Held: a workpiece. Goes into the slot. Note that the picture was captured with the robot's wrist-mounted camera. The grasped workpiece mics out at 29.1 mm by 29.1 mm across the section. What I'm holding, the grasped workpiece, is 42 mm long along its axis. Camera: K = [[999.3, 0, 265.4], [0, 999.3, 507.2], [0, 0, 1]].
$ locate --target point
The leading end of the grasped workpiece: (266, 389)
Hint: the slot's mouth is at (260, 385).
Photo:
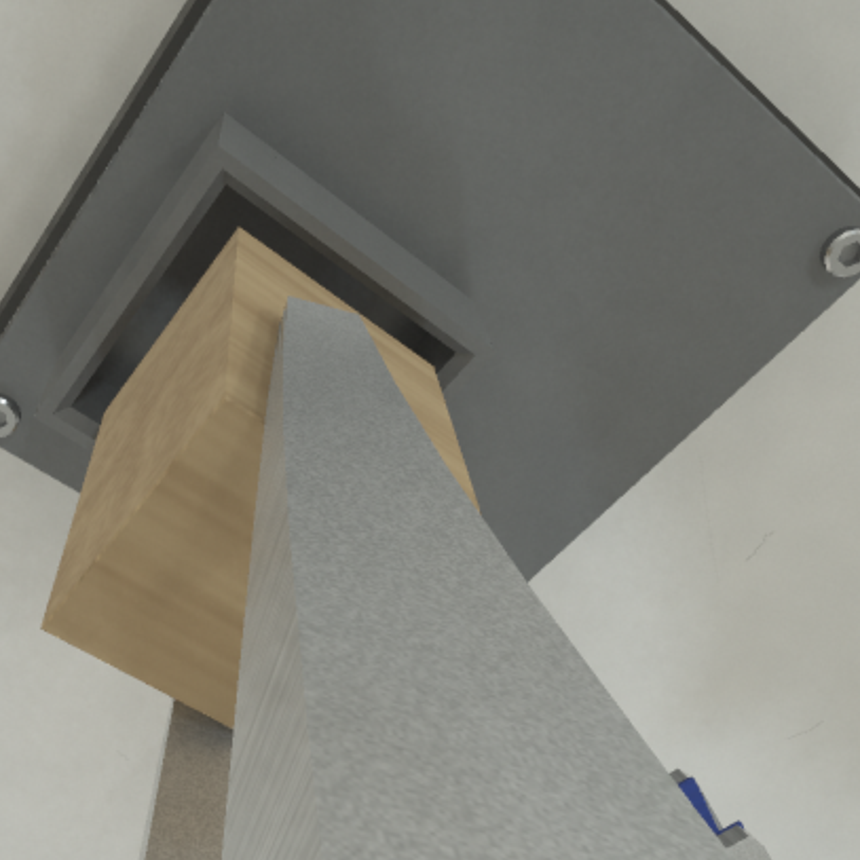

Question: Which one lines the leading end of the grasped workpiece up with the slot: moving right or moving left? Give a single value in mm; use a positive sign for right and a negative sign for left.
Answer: -0.8

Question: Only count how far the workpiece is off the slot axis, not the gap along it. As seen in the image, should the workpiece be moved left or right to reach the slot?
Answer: Left

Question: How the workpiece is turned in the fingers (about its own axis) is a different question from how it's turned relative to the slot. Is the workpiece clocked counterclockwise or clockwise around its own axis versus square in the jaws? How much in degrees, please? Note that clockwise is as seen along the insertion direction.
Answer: Clockwise, 21°

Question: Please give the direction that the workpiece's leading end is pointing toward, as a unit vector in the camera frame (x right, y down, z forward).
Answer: [0.00, -0.54, 0.84]

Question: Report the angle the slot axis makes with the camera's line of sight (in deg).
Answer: 26°
